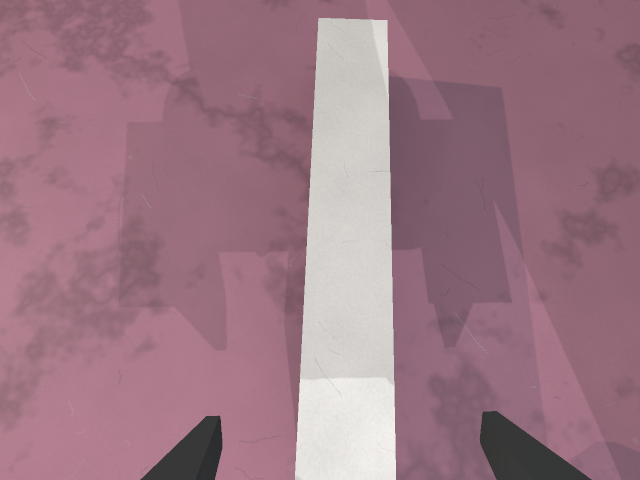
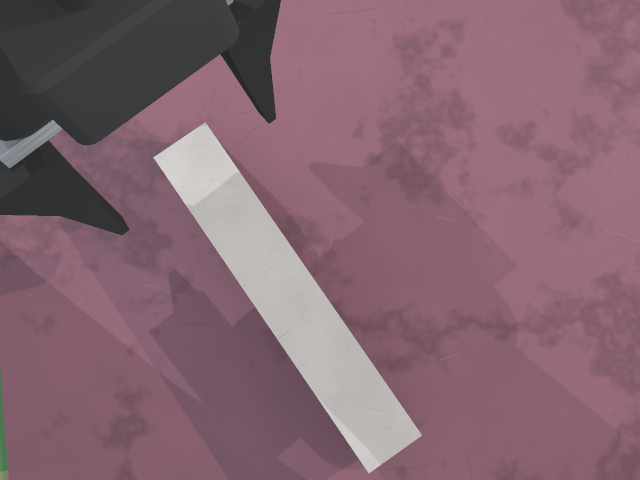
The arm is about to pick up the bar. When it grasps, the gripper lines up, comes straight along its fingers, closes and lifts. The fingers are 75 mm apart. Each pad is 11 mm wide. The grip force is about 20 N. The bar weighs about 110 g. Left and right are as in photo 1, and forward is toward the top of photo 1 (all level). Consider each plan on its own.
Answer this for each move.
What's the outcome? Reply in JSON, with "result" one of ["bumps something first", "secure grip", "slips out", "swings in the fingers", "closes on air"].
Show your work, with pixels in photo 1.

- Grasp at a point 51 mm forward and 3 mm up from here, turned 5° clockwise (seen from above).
Open fingertips: (232, 249) and (464, 264)
Their height above the table: 25 mm
Way in: clear.
The fingers overlap it by 11 mm from their tips.
Width at the pads: 26 mm
Once gripped, the pads press on it head-on.
Weight: about 110 g
Center of mass: (346, 224)
The pads can hold that.
Answer: {"result": "secure grip"}

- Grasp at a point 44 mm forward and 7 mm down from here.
Open fingertips: (236, 286) and (457, 283)
Their height above the table: 15 mm
Way in: clear.
The fingers overlap it by 23 mm from their tips.
Width at the pads: 27 mm
Once gripped, the pads press on it head-on.
Weight: about 110 g
Center of mass: (346, 224)
The pads can hold that.
Answer: {"result": "secure grip"}

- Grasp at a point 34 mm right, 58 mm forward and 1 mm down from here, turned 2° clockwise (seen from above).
Open fingertips: (336, 239) and (559, 245)
Their height above the table: 21 mm
Way in: a finger hits the bar at (328, 263).
Answer: {"result": "bumps something first"}

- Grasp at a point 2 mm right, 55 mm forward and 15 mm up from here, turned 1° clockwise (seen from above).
Open fingertips: (232, 230) and (482, 232)
Their height above the table: 37 mm
Way in: clear.
Between the pads: nothing. They close 4 mm short of it.
Answer: {"result": "closes on air"}

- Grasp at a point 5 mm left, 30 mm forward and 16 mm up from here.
Open fingertips: (201, 316) and (471, 312)
Their height above the table: 38 mm
Way in: clear.
Between the pads: nothing. They close 5 mm short of it.
Answer: {"result": "closes on air"}
